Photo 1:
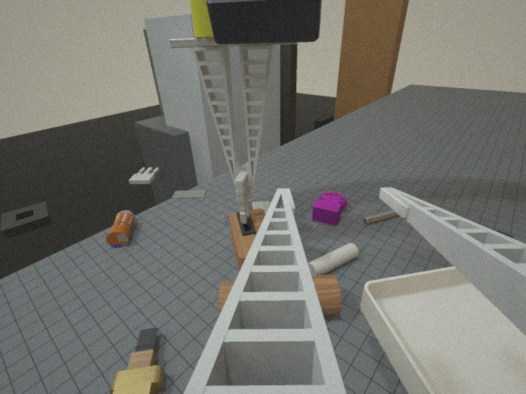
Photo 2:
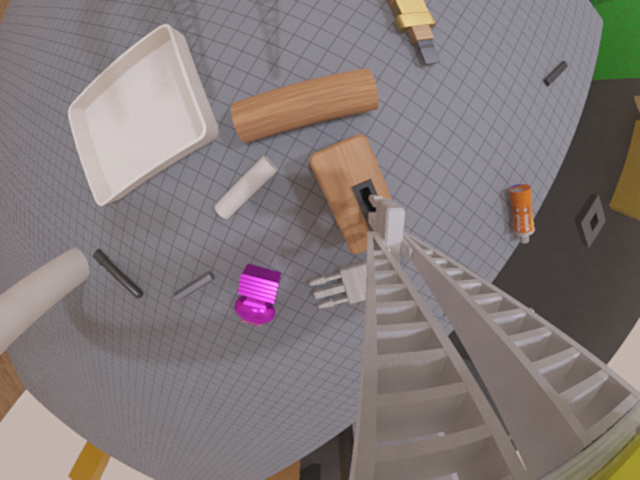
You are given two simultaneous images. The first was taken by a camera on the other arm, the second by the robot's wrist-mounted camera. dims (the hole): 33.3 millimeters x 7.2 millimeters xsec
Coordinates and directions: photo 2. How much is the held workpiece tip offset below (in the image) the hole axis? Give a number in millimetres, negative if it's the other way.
3
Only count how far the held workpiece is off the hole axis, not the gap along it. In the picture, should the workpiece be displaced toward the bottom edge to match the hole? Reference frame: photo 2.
No
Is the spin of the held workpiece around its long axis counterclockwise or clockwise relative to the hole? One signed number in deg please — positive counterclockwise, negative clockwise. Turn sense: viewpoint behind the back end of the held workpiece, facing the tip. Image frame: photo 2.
-24
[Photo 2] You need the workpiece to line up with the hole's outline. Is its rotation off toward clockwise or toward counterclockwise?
It's off toward clockwise.
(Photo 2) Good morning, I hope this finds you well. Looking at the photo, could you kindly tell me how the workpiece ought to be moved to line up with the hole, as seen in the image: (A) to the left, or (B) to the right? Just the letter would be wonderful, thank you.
B
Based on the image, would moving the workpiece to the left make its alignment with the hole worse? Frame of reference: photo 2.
Yes
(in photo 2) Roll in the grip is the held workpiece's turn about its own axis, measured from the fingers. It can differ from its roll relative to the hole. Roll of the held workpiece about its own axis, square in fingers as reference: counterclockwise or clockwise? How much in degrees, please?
0 deg
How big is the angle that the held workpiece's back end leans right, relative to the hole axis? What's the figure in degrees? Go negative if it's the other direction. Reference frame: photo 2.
0
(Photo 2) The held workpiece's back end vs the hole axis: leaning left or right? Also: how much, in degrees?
0 deg
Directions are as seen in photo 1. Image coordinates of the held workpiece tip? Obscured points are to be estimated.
(246, 215)
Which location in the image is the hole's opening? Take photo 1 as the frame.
(245, 221)
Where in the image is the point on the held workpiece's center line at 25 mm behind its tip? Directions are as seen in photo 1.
(245, 195)
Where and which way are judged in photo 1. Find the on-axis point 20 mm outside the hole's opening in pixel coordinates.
(244, 205)
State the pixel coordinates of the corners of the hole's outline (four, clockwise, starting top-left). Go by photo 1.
(239, 213), (246, 212), (252, 230), (245, 231)
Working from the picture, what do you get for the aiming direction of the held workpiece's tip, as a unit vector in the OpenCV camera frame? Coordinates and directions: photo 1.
[0.03, 0.86, 0.51]
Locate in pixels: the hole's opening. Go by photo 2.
(372, 210)
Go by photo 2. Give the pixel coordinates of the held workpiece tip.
(372, 217)
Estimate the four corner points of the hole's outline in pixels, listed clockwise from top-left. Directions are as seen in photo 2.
(358, 190), (368, 185), (386, 230), (376, 234)
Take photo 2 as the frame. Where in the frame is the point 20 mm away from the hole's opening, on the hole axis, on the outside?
(379, 218)
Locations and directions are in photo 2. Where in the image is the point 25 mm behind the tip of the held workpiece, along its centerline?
(381, 228)
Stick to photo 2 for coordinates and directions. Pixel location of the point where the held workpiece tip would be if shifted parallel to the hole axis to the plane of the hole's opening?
(370, 214)
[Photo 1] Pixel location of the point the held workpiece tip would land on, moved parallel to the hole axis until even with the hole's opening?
(247, 220)
